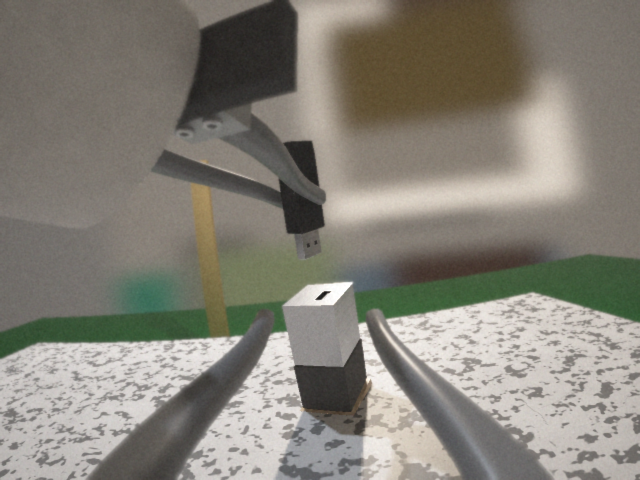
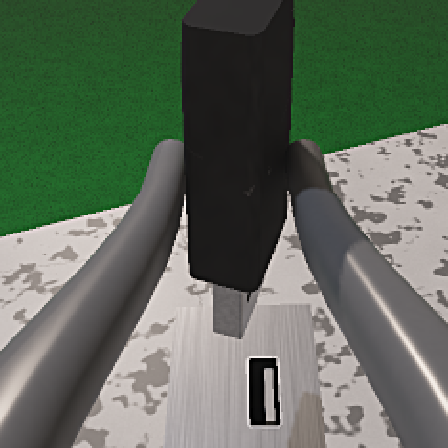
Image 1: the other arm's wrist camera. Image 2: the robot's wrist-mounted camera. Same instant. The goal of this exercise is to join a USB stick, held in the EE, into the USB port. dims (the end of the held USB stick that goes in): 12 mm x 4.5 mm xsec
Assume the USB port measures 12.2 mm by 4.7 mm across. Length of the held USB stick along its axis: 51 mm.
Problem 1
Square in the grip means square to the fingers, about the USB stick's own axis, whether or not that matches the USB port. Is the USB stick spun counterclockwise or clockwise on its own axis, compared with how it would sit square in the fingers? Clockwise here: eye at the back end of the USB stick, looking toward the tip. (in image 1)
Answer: Clockwise
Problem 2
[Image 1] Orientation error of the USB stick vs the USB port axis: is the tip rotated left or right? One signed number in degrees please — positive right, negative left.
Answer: -1
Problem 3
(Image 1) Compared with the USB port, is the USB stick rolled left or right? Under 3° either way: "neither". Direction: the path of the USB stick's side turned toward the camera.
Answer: Left
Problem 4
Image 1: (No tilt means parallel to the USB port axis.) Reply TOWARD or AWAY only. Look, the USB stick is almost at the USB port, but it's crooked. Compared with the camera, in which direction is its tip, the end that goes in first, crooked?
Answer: AWAY
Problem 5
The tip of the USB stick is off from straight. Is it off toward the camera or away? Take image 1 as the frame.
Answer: away
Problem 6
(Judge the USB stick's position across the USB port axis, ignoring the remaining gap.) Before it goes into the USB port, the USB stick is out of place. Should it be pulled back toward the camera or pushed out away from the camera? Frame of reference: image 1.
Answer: Pulled back
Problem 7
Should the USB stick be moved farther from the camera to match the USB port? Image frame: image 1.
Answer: No
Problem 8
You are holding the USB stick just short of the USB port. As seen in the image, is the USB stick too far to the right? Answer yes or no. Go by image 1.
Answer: No
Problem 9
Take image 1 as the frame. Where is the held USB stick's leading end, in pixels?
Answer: [310, 255]
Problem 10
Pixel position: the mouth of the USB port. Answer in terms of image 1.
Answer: [323, 295]
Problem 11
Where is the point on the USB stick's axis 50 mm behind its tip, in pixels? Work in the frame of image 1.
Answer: [294, 145]
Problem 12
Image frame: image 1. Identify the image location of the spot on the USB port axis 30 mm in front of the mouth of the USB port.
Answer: [312, 232]
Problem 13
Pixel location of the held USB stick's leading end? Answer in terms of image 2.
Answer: [239, 305]
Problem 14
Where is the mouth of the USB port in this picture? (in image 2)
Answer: [263, 390]
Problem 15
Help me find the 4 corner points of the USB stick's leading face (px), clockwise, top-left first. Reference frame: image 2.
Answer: [238, 272], [265, 279], [241, 341], [212, 332]
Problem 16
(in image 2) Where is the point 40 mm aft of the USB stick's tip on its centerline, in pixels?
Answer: [240, 80]
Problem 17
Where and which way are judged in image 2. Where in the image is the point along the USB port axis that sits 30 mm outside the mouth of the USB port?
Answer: [259, 248]
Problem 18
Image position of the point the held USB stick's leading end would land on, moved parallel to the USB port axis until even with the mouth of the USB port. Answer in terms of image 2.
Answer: [243, 392]
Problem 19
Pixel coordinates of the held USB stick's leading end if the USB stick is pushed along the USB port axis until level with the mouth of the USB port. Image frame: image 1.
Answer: [317, 295]
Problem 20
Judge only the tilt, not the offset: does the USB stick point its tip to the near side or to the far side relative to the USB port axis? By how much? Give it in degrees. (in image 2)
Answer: Far side, 1°
